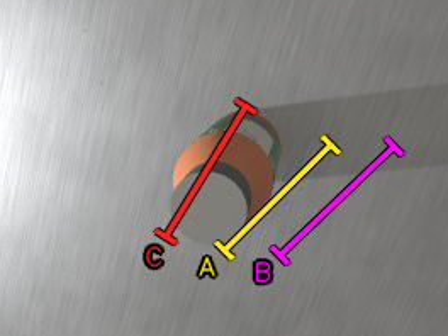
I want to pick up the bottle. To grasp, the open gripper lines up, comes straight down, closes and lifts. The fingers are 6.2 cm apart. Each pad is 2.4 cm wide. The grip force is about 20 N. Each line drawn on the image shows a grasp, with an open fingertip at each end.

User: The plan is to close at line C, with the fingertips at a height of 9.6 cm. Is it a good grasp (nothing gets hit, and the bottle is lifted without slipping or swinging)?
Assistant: Yes
